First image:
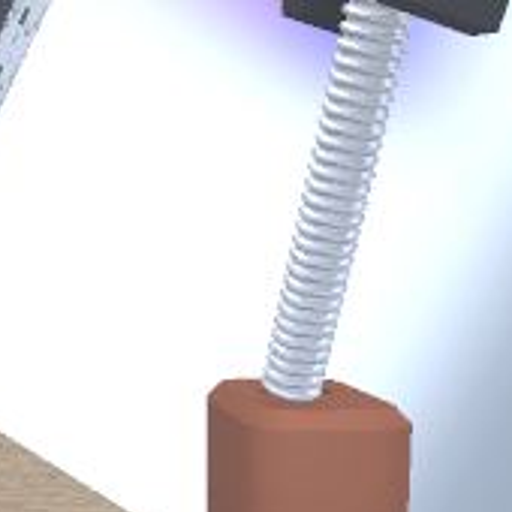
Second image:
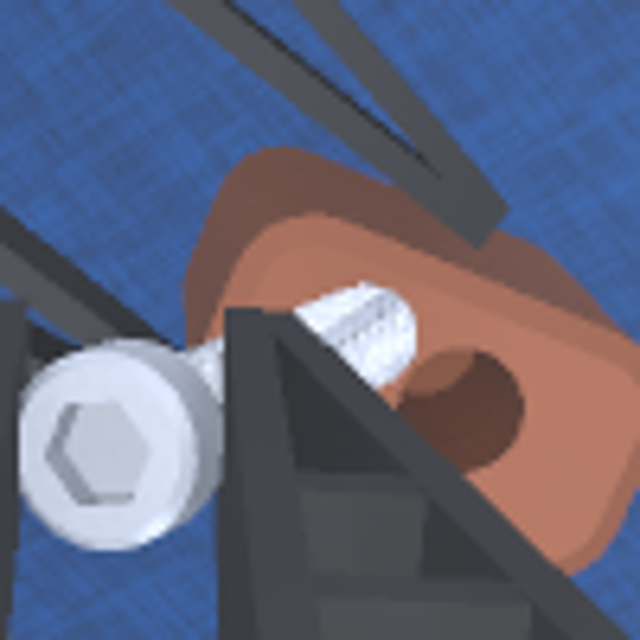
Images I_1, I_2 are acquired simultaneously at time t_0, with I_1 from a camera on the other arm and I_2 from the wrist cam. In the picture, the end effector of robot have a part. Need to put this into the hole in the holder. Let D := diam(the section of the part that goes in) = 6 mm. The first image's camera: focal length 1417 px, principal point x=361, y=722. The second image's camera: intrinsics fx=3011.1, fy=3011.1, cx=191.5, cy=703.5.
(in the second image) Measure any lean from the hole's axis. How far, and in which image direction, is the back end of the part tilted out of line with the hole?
21° to the left
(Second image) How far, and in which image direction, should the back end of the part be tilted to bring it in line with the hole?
21° to the right
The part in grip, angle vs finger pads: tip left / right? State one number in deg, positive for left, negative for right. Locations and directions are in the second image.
-21
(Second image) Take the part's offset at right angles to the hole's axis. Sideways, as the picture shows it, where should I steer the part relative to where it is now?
Further right
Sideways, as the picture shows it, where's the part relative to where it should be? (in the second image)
Too far left
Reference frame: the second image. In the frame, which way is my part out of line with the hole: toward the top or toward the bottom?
top
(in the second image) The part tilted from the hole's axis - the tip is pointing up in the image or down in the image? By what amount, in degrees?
1 degree down
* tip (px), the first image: x=290, y=388
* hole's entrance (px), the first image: x=295, y=390
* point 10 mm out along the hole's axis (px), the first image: x=297, y=286
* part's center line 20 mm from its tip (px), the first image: x=340, y=177
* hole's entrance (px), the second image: x=461, y=410
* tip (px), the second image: x=371, y=334
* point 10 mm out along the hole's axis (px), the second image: x=478, y=442
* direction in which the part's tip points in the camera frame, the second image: [0.35, -0.24, 0.91]
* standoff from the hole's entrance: 1.1 mm
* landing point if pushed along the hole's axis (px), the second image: x=370, y=331
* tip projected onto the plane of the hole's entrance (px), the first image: x=290, y=400
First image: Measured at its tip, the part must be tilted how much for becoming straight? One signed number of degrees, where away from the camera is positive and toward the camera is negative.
-18°
